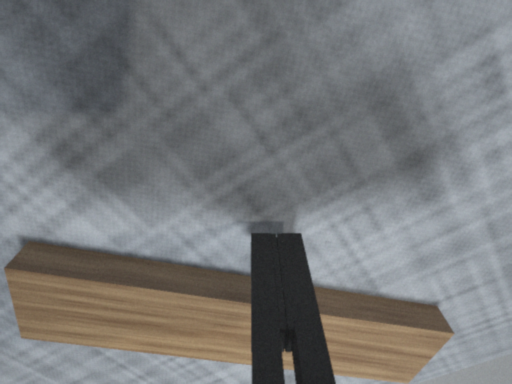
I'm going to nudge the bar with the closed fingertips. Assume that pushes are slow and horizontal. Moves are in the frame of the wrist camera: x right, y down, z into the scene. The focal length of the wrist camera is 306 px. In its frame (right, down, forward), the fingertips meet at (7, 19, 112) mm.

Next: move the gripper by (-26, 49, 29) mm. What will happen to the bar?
It slides, and turns counterclockwise by about 15° (seen from above).
